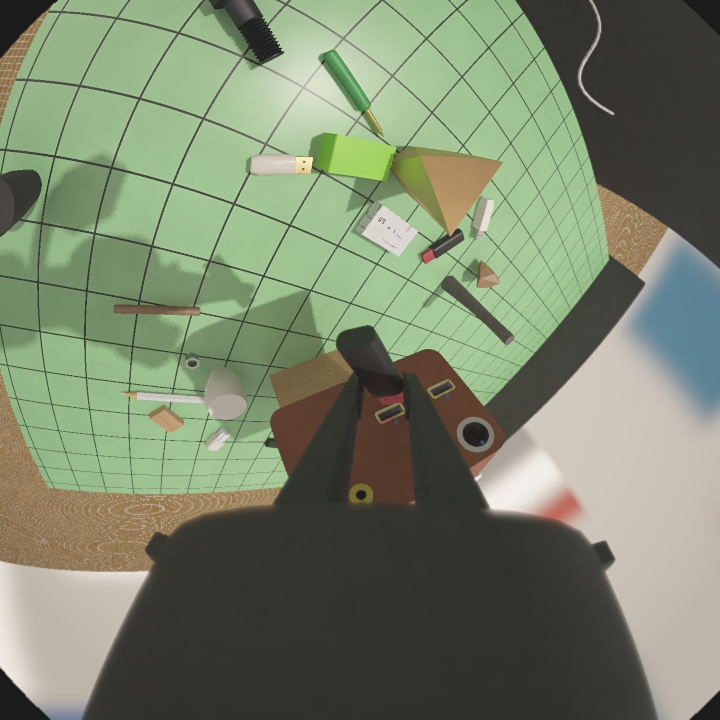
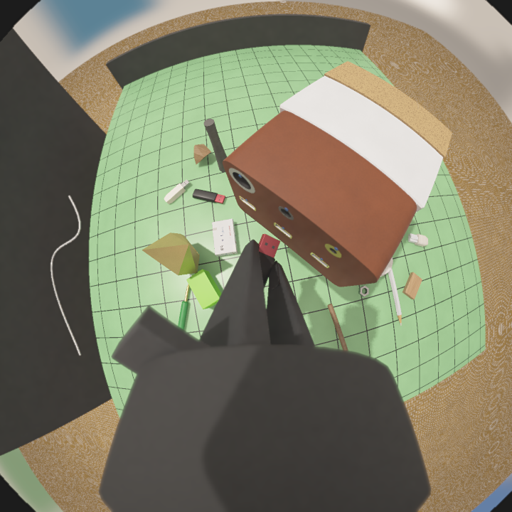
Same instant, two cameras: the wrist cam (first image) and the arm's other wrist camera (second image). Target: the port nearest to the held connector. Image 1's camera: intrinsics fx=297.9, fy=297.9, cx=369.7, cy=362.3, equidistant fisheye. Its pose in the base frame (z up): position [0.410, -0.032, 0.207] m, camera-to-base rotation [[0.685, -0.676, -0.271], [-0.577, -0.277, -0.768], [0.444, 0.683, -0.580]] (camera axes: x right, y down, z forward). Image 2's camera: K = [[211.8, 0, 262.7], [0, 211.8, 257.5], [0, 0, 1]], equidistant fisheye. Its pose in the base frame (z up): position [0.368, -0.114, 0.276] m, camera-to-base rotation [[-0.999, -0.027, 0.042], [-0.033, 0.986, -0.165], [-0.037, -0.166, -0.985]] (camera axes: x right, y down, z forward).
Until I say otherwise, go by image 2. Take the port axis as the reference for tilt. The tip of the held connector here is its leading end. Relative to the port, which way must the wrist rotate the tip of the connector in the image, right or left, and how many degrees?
Right, 19 degrees

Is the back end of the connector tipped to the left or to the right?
right

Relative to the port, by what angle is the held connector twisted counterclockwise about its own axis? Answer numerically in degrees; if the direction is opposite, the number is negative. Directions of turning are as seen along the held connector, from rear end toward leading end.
-29

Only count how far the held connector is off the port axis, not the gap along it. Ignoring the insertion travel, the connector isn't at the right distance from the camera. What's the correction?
Bring it closer to the camera.
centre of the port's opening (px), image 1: [390, 412]
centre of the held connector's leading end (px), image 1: [394, 399]
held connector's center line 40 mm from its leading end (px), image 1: [364, 352]
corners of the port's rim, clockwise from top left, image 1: [376, 414], [399, 403], [404, 411], [381, 421]
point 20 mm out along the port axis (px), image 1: [391, 389]
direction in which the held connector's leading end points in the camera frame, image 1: [0.34, 0.52, 0.78]
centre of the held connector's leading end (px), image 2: [271, 237]
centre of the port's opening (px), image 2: [282, 230]
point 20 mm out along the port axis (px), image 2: [262, 254]
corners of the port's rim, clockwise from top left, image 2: [275, 223], [290, 235], [290, 237], [275, 225]
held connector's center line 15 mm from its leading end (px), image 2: [263, 259]
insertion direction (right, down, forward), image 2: [0.64, -0.76, 0.10]
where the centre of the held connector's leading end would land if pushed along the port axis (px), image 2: [279, 228]
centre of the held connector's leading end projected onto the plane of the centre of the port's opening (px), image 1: [394, 408]
